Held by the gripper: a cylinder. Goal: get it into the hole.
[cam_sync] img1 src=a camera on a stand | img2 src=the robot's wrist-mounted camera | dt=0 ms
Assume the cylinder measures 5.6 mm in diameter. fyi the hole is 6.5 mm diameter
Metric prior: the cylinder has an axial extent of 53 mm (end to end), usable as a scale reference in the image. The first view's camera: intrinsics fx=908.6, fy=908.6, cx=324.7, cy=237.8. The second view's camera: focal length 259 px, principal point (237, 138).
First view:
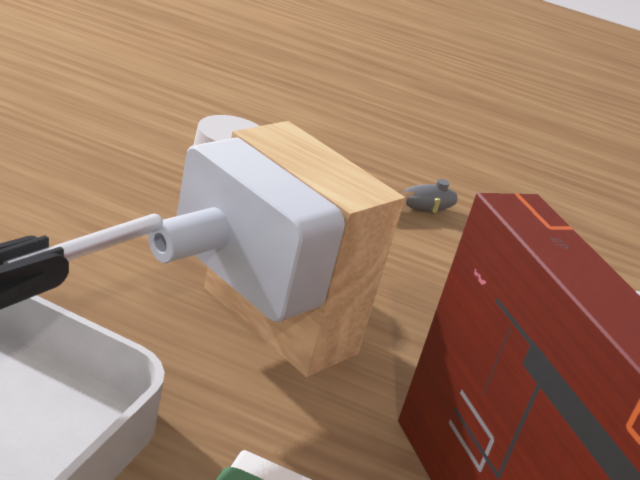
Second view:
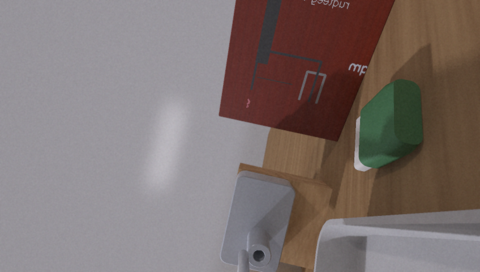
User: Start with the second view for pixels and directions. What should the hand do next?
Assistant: Swing the cylinder's tail end 3 degrees left and 3 degrees to the far side, pivoting on its leading end. Shift the cylinder 8.7 mm right and 2.2 mm to the far side. Then push it straight in.

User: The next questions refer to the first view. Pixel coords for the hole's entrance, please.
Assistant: (160, 242)

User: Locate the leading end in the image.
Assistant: (161, 220)

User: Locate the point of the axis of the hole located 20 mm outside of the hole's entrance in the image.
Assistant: (105, 257)

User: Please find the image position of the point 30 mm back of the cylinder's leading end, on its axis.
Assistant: (79, 247)

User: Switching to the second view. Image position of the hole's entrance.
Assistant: (258, 255)

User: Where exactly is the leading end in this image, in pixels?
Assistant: (243, 252)

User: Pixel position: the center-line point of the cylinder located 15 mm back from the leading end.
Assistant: (243, 266)

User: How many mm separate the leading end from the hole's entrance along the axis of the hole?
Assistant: 1.1 mm

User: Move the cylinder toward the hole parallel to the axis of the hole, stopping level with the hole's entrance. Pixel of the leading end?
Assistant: (243, 251)

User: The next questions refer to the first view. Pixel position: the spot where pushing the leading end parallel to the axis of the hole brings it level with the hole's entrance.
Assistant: (164, 219)

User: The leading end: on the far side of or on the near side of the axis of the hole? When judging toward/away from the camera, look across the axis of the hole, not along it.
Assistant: Near side

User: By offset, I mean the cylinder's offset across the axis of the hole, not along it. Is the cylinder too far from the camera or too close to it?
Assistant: Too close to the camera, by 5.8 mm.
